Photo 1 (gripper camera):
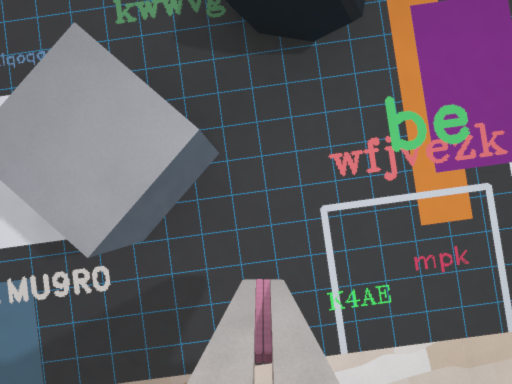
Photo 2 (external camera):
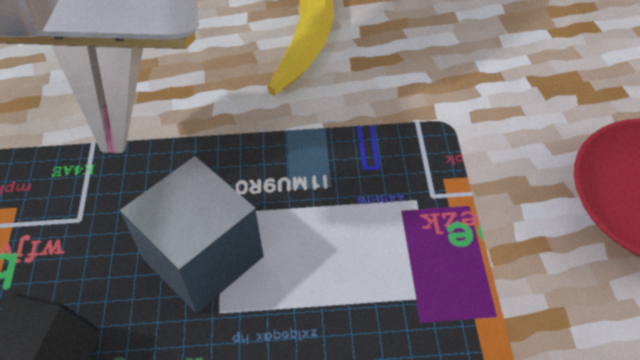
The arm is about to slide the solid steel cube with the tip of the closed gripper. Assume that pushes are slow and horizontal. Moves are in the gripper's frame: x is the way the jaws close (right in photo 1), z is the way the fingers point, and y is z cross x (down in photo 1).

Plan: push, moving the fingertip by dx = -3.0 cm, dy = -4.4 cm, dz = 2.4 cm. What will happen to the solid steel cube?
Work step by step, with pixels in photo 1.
The push goes from (263, 283) to (176, 137).
In photo 1, it goes mostly up.
The center of mass is at (114, 150). Projected to the push's height, it's at (97, 144).
The push's line passes right of the center of mass.
Pushing up, right of the center of mass, turns it counterclockwise.
Answer: It slides, and turns counterclockwise by about 15° (seen from above).
